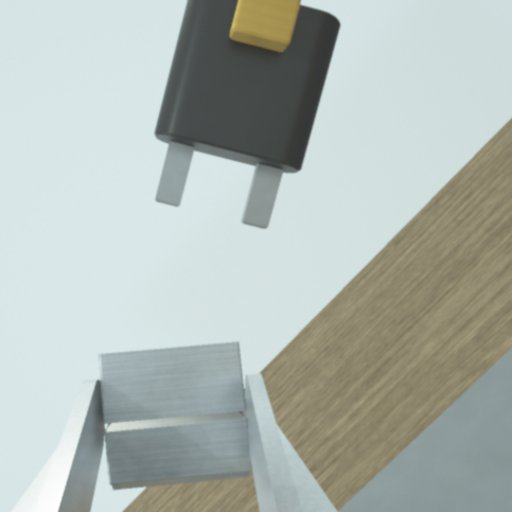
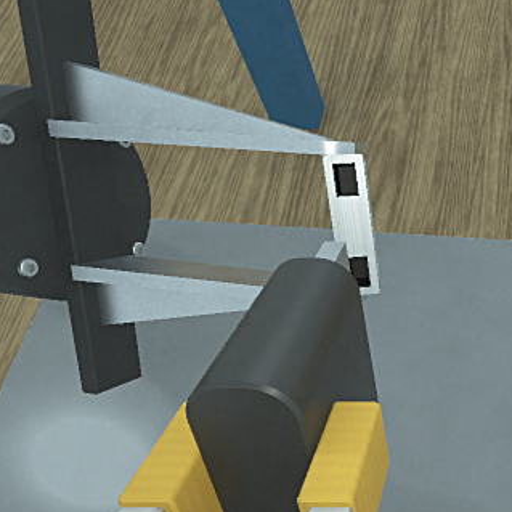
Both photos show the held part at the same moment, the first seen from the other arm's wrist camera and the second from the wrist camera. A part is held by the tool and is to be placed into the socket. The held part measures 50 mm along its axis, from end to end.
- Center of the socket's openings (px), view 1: [167, 348]
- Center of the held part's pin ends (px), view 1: [210, 215]
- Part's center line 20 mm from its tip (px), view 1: [231, 134]
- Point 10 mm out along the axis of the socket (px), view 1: [163, 307]
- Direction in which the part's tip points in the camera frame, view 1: [-0.24, 0.96, 0.10]
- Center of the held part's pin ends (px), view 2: [347, 305]
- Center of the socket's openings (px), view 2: [352, 227]
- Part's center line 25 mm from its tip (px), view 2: [314, 379]
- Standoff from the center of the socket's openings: 31.4 mm
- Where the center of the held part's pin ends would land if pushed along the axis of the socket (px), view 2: [353, 282]
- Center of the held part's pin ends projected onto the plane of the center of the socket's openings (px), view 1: [223, 343]
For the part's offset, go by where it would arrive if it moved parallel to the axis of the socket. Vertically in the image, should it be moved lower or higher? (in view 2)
Higher
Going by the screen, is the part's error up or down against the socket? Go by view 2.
The error is down on the screen.
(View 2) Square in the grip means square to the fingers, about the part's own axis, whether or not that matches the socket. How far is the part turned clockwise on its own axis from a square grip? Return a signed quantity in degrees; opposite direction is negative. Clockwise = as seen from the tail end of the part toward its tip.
0
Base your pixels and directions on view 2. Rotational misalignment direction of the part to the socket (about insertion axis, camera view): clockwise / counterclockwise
clockwise
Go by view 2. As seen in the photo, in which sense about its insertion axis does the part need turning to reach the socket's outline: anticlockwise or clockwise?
anticlockwise
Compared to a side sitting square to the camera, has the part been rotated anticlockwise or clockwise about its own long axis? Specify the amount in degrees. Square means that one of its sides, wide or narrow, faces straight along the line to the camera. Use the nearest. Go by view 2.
28° anticlockwise
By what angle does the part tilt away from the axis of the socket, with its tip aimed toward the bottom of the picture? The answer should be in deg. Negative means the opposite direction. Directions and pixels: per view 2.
-20
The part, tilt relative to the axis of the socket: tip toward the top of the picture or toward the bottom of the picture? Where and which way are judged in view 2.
Up
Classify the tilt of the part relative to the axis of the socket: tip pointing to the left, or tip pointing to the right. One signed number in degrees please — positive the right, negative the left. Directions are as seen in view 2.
11
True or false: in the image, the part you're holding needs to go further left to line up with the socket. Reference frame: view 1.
True
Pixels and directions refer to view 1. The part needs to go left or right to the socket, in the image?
Left
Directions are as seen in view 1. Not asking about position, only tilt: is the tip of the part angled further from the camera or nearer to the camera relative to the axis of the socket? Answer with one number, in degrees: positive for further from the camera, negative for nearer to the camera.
11
